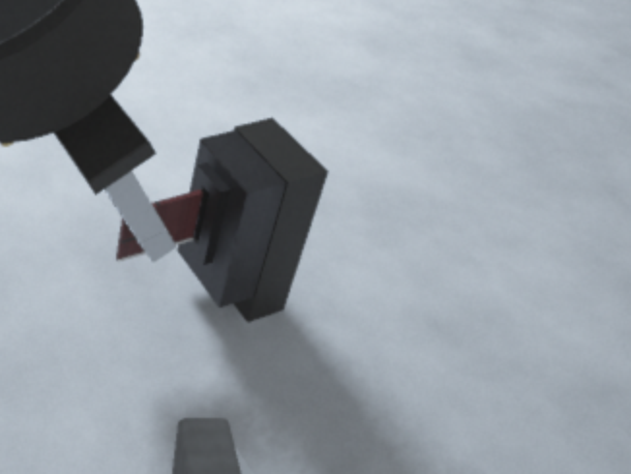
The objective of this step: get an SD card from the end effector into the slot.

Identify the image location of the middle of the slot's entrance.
(200,215)
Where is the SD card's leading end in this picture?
(196,215)
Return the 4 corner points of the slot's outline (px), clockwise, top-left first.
(203,188), (208,193), (197,242), (192,237)
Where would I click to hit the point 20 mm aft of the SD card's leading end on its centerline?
(149,228)
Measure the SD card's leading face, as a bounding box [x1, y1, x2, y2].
[189, 189, 203, 240]
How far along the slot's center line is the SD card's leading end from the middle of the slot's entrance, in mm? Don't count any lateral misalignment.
2 mm
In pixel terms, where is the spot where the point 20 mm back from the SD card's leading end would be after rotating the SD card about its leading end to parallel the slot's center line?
(149,228)
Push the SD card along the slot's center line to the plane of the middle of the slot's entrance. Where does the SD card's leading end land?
(200,214)
